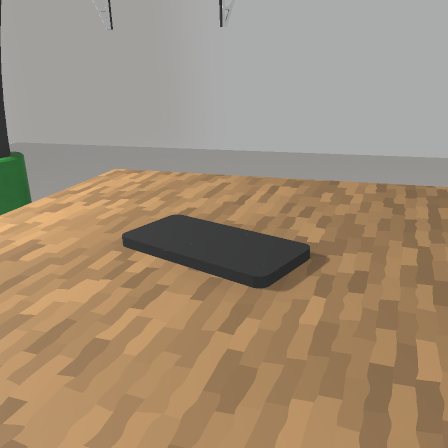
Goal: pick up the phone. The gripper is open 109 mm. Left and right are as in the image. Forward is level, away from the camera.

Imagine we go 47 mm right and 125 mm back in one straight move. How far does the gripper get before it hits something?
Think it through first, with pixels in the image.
Path of the gripper's tip: (167, 28) to (210, 18)
Height above the table: 193 mm to 193 mm
Nothing is in the way.
Answer: All the way
